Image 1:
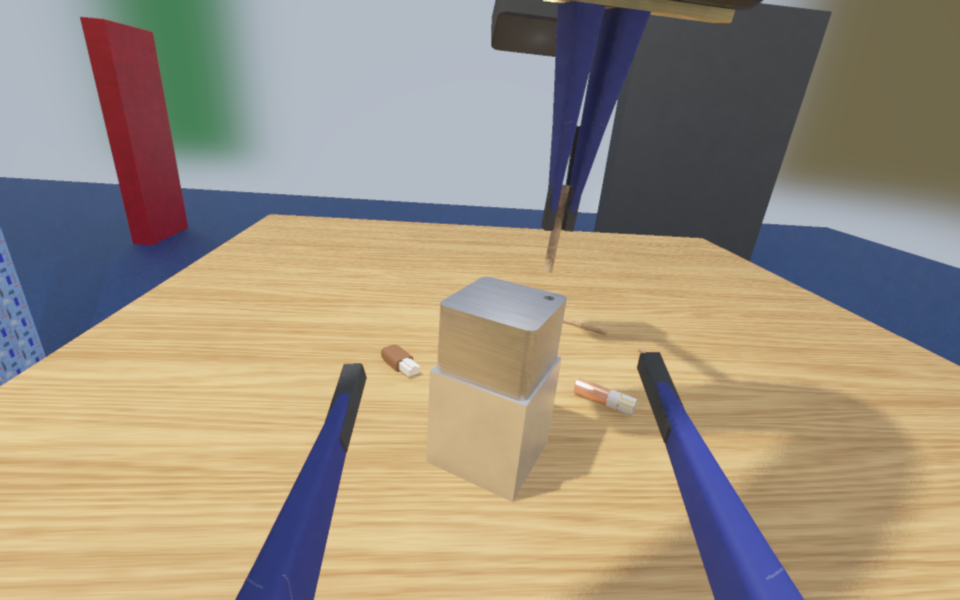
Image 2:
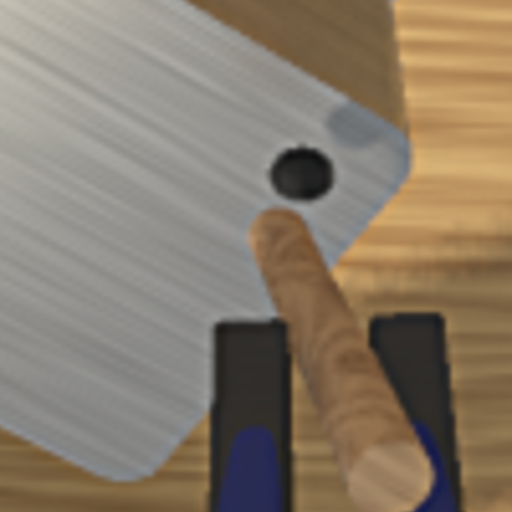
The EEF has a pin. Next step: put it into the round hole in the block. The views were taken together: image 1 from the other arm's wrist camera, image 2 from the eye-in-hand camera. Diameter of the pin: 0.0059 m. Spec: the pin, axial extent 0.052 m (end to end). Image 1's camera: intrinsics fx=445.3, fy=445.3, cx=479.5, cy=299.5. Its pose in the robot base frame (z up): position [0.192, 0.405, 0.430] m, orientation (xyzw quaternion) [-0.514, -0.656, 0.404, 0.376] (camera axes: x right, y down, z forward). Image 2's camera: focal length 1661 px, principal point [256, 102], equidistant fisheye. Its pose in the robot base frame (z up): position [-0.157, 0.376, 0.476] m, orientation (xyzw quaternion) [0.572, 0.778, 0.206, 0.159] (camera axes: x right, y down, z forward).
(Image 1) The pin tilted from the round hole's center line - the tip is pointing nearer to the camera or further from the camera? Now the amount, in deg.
18° nearer

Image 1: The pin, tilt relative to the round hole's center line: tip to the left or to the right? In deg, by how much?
3° left

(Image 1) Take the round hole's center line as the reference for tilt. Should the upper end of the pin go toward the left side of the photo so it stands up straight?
Yes
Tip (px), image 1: [547, 272]
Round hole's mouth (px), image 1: [549, 298]
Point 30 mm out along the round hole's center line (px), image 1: [556, 251]
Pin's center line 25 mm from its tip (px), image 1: [555, 231]
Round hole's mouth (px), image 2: [302, 175]
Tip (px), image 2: [278, 235]
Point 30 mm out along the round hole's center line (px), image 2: [306, 352]
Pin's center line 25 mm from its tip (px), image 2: [321, 331]
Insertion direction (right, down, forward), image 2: [0.01, -0.50, 0.86]
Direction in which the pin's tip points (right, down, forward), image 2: [-0.13, -0.24, 0.96]
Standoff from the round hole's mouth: 15.8 mm
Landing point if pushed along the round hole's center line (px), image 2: [278, 150]
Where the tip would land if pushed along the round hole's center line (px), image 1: [543, 296]

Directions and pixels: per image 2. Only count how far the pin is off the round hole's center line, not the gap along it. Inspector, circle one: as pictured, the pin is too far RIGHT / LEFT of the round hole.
Left

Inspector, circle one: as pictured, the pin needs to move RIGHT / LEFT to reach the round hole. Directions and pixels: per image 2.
Right
